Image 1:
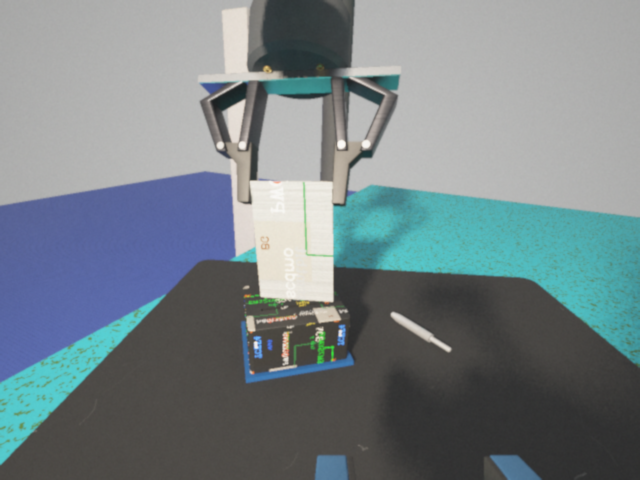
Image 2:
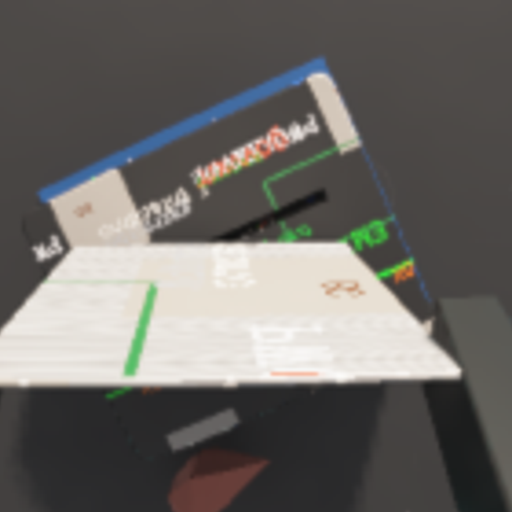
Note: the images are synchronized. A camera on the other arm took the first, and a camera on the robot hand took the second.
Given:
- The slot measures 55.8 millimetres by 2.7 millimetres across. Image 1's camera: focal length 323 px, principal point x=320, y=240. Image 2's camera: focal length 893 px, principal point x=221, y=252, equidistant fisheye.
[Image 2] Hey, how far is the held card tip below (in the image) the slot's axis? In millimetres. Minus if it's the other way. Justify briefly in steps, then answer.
Tip at x=209, y=246, slot at x=203, y=250
Gap along the axis ≈ 6.2 mm
Pushed straight in, it lands at x=211, y=241
Its miss has a component of 8.5 px up in the image
Scale that way ≈ 4.81 px/mm
Offset = 8.5 / 4.81 = 1.8 mm
Answer: -1.8

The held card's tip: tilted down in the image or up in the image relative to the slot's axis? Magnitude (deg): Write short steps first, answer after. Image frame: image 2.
Tip at x=209, y=246
50 mm back along its center line: x=210, y=304
If it were straight, that would be at x=190, y=305
The difference has a component of 1.0 px up in the image
At about 6.77 px/mm, that's 1.0 / 6.77 = 0.1 mm
Its rear end leans asin(0.1 / 50) = 0° that way
Answer: 0°

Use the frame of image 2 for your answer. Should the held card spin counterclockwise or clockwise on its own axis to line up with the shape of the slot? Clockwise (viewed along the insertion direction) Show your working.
Across its tip, its midline runs from x=82, y=248 to x=337, y=244
Matched to the slot, that would run from x=95, y=300 to x=326, y=192
So it's rolled about 24° clockwise
Answer: Counterclockwise
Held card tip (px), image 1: x=296, y=299
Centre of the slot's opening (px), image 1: x=299, y=305
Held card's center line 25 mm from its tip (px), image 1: x=294, y=268
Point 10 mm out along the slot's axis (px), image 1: x=299, y=293
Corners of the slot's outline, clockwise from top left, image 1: x=260, y=308, x=334, y=300, x=335, y=302, x=261, y=310
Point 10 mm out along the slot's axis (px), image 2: x=199, y=259
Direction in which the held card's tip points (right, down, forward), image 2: [-0.02, -0.17, 0.99]
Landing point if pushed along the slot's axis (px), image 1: x=296, y=306
